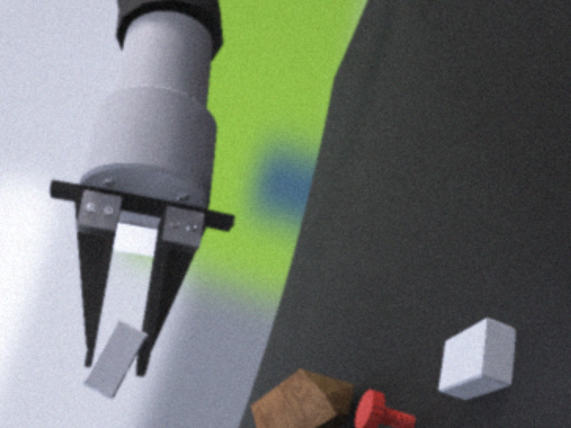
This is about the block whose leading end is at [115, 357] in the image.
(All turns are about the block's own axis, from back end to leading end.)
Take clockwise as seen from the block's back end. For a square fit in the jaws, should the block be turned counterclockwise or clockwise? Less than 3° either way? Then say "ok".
clockwise
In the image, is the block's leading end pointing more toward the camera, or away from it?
toward
